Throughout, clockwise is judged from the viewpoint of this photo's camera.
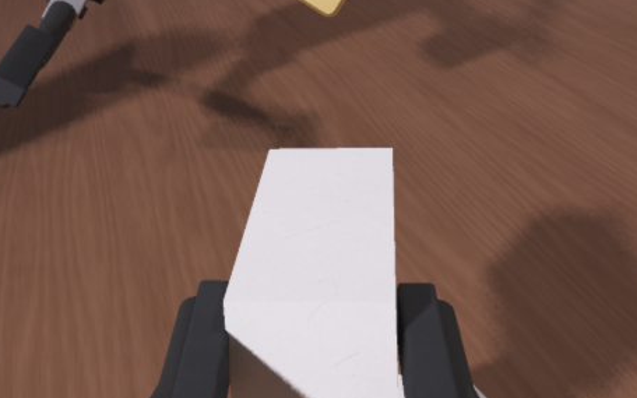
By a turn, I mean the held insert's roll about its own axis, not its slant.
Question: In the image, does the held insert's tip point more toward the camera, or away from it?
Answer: Away
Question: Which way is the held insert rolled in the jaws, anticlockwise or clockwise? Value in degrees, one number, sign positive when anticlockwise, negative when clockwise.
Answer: 3
